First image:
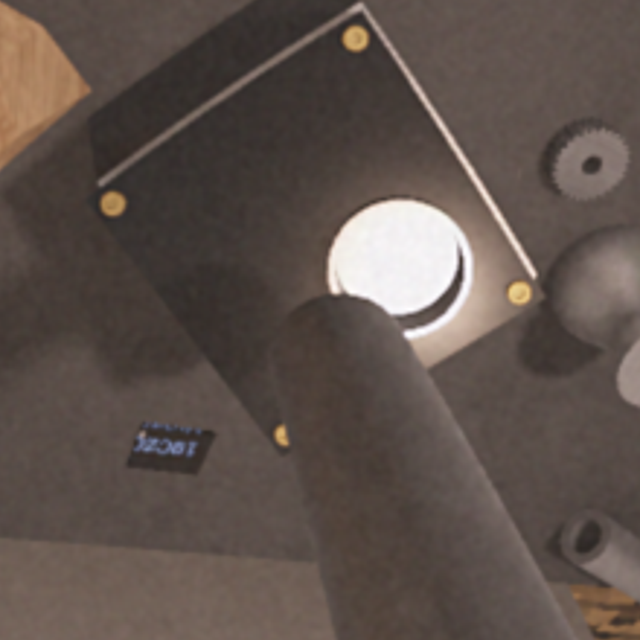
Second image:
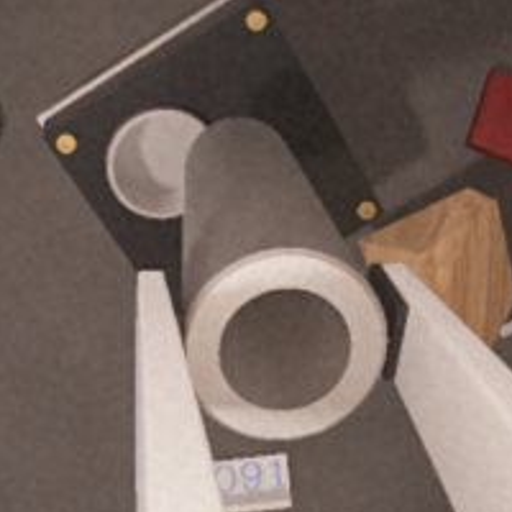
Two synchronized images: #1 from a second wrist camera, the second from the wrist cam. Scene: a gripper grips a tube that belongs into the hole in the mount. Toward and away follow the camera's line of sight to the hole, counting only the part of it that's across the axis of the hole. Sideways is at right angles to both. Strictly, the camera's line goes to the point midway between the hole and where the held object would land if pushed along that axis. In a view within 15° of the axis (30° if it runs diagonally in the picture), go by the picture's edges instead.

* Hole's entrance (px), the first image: (400, 270)
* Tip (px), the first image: (338, 357)
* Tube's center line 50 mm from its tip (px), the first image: (381, 464)
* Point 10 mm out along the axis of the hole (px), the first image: (403, 280)
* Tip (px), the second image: (238, 170)
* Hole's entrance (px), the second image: (163, 165)
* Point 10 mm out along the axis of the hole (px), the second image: (167, 173)
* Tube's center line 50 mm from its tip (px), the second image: (250, 215)
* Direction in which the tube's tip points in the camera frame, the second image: [0.14, -0.17, 0.98]
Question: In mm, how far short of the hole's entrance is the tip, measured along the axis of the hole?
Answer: Hard to tell at this size: roughly 24 to 52 mm. A closer look would help.
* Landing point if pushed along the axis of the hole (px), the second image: (213, 134)
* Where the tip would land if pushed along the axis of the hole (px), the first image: (337, 308)
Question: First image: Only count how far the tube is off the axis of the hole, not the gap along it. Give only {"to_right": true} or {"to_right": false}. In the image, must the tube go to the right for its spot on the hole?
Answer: {"to_right": true}
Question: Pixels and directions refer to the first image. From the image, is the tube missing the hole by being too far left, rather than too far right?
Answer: Yes
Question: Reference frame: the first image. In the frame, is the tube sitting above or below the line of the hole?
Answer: Below
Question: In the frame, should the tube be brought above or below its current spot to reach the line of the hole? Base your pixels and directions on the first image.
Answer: Above
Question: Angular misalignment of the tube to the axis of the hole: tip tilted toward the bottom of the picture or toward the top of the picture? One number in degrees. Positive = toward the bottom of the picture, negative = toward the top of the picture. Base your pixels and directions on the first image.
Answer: -4.6
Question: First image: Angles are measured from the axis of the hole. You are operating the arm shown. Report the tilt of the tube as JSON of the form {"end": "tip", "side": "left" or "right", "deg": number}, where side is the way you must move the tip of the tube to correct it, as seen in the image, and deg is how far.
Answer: {"end": "tip", "side": "right", "deg": 8.2}
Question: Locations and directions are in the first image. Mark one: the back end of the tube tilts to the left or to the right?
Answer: right
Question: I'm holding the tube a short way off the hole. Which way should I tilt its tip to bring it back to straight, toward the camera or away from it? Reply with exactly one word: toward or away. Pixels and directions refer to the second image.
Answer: toward
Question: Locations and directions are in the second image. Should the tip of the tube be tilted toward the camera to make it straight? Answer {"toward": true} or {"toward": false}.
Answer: {"toward": true}
